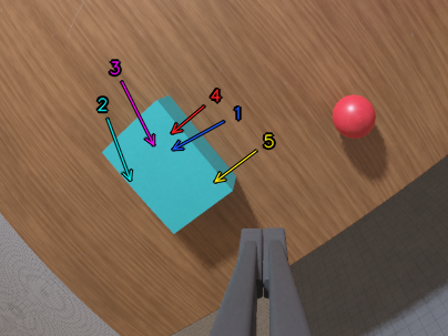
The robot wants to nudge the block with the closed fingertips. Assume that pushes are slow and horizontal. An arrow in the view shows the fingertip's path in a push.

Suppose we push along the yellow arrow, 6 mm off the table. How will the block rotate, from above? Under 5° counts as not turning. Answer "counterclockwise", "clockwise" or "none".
clockwise
